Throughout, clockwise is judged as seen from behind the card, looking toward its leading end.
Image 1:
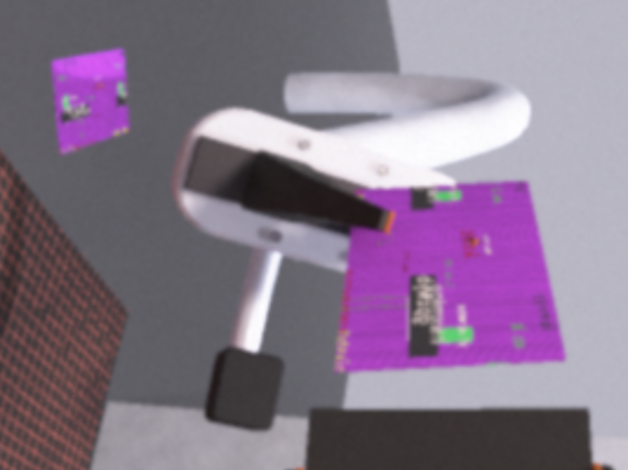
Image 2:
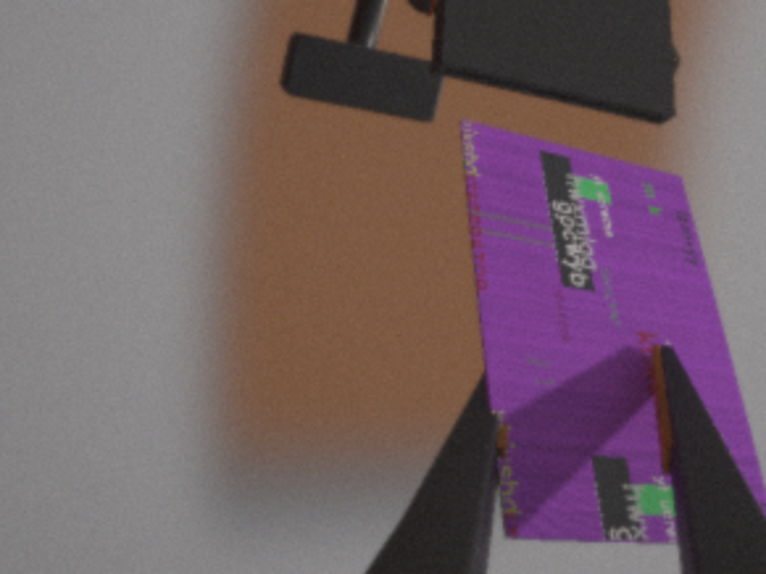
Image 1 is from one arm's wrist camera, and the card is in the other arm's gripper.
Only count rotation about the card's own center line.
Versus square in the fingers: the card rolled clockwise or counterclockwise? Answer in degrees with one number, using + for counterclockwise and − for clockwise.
-29.6
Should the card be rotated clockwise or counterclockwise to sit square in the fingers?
Counterclockwise
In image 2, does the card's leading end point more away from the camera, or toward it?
Away
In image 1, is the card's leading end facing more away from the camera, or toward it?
Toward
